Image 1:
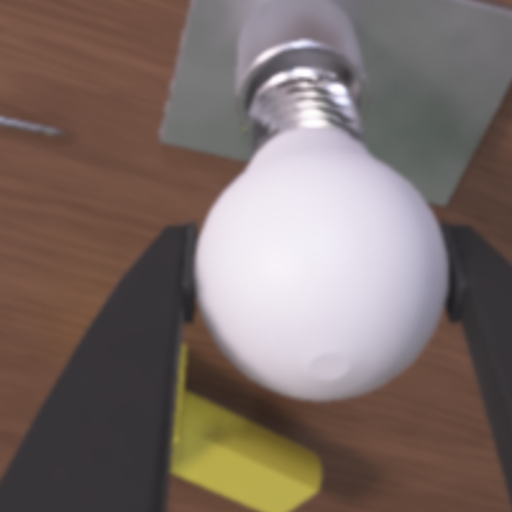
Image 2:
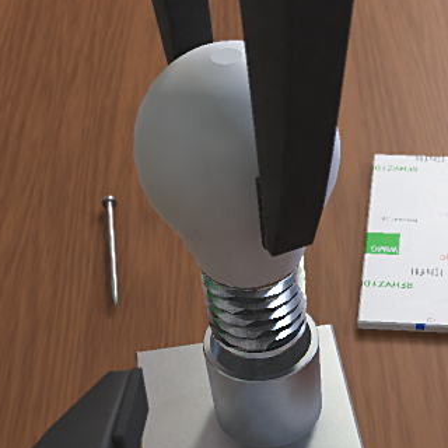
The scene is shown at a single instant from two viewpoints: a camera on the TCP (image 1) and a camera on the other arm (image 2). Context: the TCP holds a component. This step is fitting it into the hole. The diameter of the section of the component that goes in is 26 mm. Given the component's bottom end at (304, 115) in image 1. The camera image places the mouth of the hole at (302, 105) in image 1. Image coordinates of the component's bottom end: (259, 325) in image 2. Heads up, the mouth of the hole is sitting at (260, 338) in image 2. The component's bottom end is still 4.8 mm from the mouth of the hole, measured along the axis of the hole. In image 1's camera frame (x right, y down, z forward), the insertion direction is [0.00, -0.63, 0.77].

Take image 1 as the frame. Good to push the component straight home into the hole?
Yes. It's lined up and straight, so guide it straight in.
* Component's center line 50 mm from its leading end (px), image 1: (318, 257)
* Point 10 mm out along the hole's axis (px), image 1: (305, 127)
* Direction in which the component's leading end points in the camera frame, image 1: [0.00, -0.63, 0.77]
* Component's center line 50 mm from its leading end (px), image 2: (239, 167)
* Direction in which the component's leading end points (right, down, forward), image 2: [0.02, 0.65, 0.76]
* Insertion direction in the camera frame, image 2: [0.02, 0.65, 0.76]
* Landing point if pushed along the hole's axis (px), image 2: (260, 338)
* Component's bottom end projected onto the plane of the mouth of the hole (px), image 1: (303, 105)
